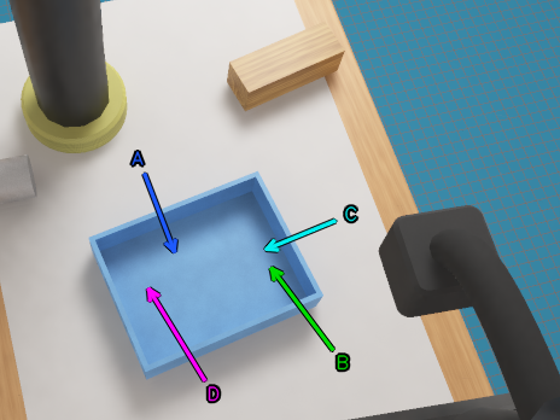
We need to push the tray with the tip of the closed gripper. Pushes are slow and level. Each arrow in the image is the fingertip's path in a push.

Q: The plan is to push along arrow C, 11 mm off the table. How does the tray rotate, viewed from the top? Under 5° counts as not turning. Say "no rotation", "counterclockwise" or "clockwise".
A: no rotation
